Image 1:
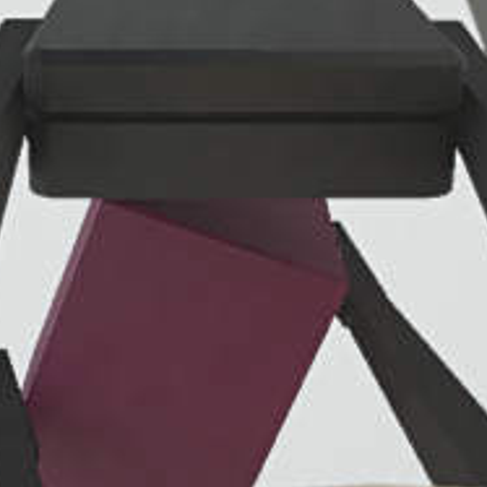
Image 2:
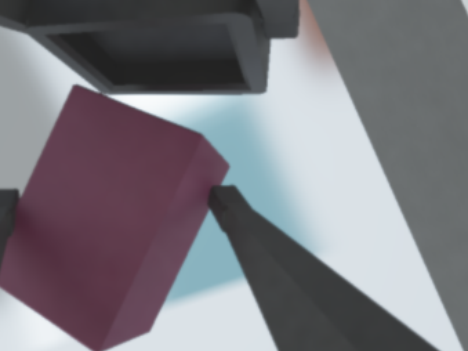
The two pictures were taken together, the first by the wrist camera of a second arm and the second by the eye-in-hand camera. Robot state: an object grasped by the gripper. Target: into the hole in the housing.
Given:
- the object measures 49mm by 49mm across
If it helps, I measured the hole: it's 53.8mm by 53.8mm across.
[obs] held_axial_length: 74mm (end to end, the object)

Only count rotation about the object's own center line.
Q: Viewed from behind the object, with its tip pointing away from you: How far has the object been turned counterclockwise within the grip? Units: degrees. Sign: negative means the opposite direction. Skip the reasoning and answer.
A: 29

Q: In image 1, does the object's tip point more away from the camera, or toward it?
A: Toward
